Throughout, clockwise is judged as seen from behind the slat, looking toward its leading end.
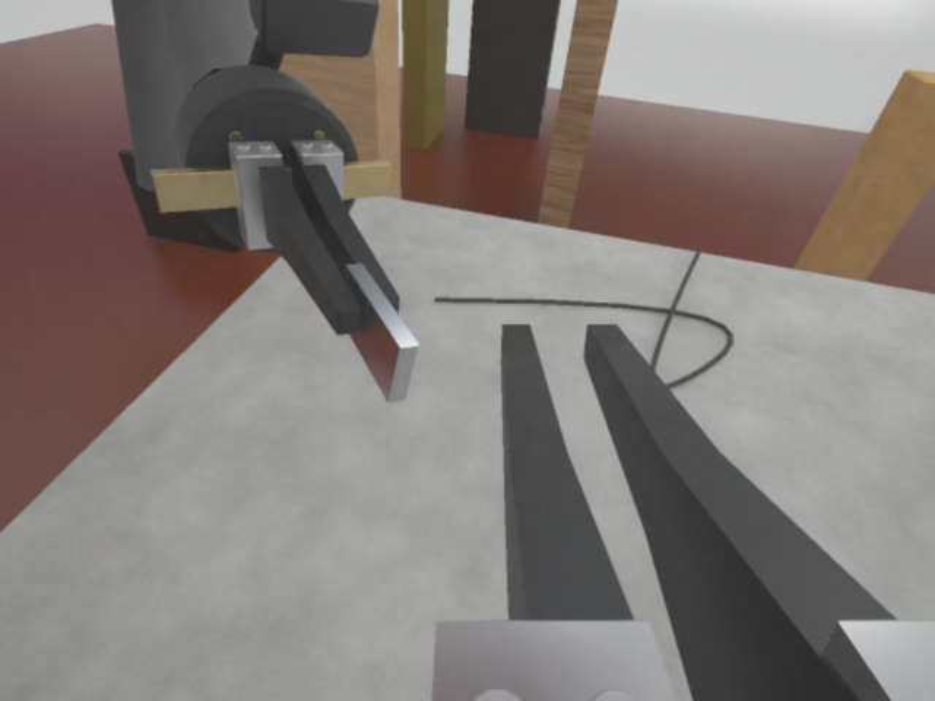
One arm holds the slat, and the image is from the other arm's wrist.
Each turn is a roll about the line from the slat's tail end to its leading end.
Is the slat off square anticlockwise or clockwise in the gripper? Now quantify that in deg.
anticlockwise, 6°
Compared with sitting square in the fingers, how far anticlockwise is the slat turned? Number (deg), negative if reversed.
6
